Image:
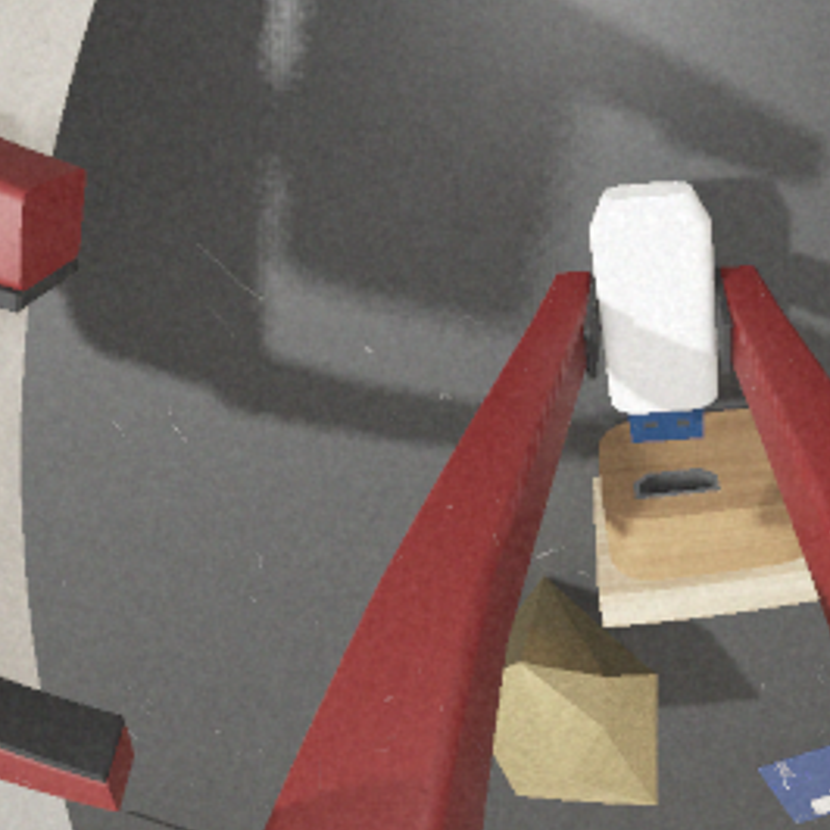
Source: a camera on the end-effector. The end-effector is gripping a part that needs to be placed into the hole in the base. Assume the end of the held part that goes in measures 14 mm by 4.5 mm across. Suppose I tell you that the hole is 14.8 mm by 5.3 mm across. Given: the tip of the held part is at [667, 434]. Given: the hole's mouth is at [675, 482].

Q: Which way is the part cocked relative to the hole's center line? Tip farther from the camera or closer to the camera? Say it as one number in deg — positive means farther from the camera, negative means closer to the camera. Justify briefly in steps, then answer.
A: If it were straight, the part would be seen about 52° from end-on
It's seen about 52° from end-on
Its tail end leans 52 - 52 = 0°
Final answer: 0
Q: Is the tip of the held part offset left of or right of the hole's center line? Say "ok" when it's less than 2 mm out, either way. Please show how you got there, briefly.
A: Tip at [667, 434], hole at [675, 482]
Gap along the axis ≈ 11.0 mm
Pushed straight in, it lands at [670, 476]
Its miss has a component of 5.2 px left
Scale that way ≈ 4.92 px/mm
Offset = 5.2 / 4.92 = 1.1 mm
Final answer: ok
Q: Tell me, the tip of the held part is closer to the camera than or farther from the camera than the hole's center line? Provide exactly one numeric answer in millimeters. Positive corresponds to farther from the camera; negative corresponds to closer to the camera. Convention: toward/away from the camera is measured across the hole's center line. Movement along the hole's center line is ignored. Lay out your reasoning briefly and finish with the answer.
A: Tip at [667, 434], hole at [675, 482]
Gap along the axis ≈ 11.0 mm
Pushed straight in, it lands at [670, 476]
Its miss has a component of 6.7 px farther from the camera
Scale that way ≈ 3.23 px/mm
Offset = 6.7 / 3.23 = 2.1 mm
Final answer: 2.1
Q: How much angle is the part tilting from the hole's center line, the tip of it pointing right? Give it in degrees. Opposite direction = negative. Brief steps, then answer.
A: Tip at [667, 434]
30 mm back along its center line: [656, 297]
If it were straight, that would be at [660, 297]
The difference has a component of 3.8 px left
At about 5.75 px/mm, that's 3.8 / 5.75 = 0.7 mm
Its tail end leans asin(0.7 / 30) = 1° that way, so its tip points right
Final answer: 1
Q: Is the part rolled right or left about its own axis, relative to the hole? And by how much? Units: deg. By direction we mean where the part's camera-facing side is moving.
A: Left, 5°
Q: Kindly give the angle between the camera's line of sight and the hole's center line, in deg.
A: 48°
